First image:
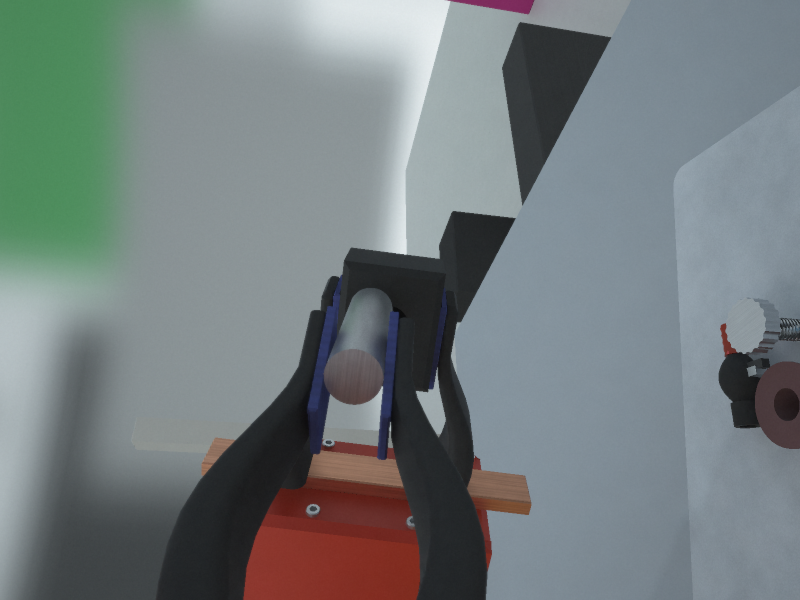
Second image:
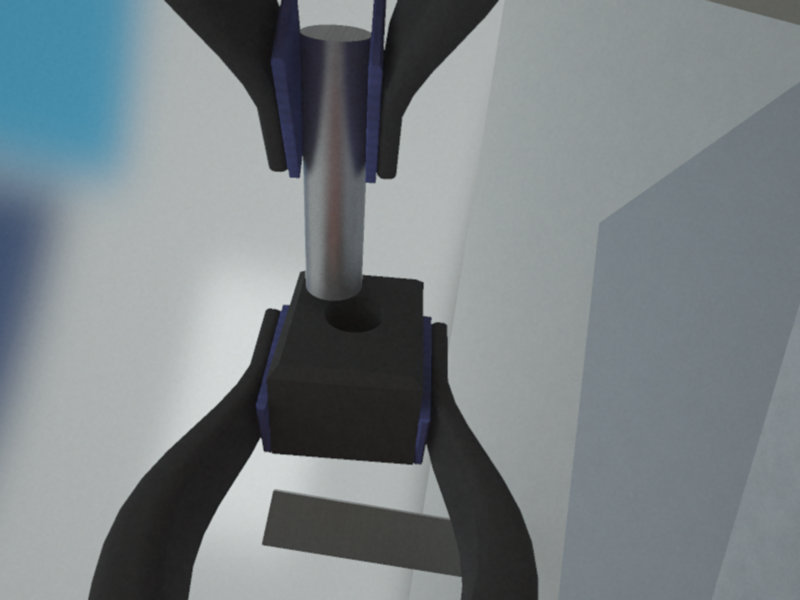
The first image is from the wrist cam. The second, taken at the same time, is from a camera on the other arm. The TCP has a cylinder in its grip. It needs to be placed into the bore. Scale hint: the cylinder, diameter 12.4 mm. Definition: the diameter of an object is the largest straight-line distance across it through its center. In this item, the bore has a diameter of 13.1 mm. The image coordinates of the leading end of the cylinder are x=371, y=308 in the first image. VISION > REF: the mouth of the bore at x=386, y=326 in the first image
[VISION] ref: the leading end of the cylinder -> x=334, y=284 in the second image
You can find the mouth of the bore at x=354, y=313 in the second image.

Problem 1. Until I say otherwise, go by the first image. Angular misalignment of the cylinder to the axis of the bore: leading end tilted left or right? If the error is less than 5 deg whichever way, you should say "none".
none
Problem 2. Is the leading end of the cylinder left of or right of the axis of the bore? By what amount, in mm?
5.5 mm left
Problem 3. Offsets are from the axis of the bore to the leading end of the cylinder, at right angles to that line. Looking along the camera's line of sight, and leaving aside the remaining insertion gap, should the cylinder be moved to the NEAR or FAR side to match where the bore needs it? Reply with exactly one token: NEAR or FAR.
FAR
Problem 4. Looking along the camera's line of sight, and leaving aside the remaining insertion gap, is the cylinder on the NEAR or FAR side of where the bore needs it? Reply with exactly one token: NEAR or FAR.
NEAR
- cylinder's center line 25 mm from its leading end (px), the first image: x=364, y=335
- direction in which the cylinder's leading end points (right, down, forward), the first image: [0.02, -0.26, 0.97]
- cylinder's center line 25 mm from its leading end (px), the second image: x=335, y=180
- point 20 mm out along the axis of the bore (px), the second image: x=357, y=233
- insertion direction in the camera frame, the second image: [-0.08, 0.81, 0.58]
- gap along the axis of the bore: 3.3 mm
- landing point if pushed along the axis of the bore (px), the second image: x=333, y=296
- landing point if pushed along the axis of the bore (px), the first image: x=371, y=305
